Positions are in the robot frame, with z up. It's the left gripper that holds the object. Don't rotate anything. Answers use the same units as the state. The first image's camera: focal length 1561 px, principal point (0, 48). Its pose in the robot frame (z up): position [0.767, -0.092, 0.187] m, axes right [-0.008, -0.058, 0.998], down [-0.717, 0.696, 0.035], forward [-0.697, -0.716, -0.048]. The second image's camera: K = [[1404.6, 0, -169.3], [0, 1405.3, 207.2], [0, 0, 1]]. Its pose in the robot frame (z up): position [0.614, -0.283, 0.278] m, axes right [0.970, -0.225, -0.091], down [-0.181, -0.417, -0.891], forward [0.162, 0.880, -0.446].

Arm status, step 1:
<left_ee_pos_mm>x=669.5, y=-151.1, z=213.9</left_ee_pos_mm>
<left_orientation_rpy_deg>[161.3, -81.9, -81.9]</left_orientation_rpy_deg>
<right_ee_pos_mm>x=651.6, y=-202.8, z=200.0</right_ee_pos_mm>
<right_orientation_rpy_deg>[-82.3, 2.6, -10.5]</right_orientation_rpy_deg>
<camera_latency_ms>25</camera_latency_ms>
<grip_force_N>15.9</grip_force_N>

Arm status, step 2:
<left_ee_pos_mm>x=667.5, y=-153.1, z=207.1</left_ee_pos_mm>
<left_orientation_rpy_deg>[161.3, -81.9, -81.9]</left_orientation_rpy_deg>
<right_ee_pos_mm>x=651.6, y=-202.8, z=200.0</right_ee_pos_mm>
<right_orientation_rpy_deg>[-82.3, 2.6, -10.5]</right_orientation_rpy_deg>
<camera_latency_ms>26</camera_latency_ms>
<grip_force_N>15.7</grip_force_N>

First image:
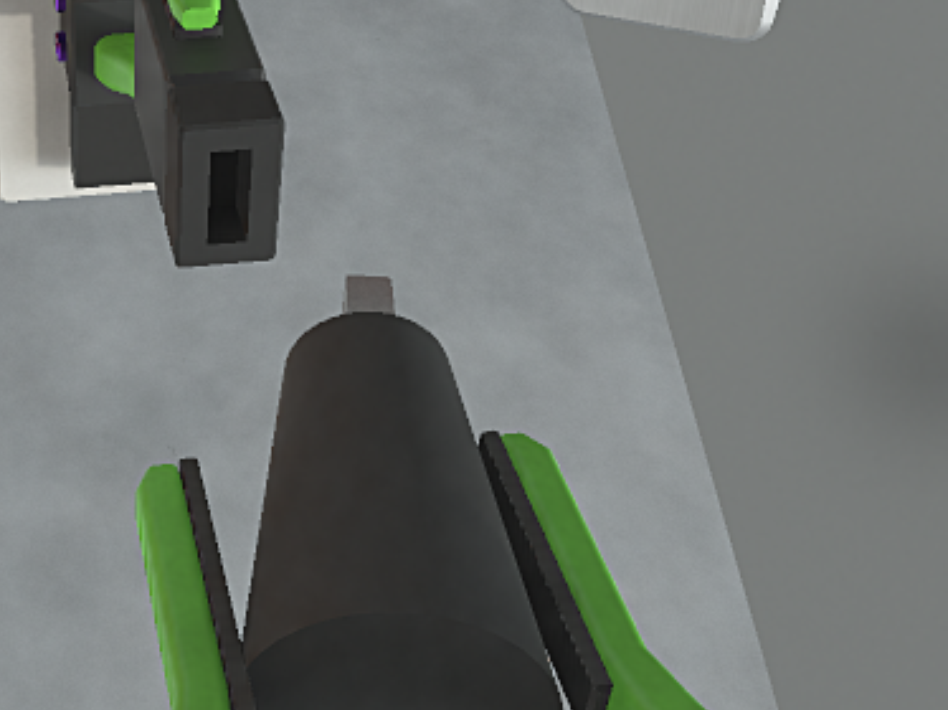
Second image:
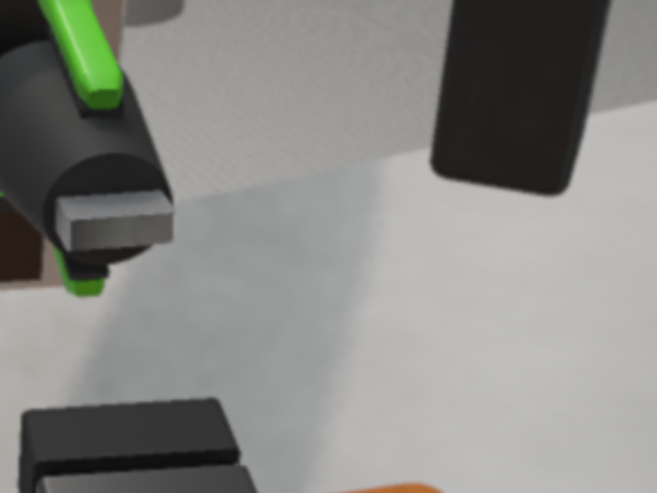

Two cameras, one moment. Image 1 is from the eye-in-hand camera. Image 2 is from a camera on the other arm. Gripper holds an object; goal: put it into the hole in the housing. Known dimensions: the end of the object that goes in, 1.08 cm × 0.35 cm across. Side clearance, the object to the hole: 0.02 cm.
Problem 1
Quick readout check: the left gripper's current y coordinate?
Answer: -153.1
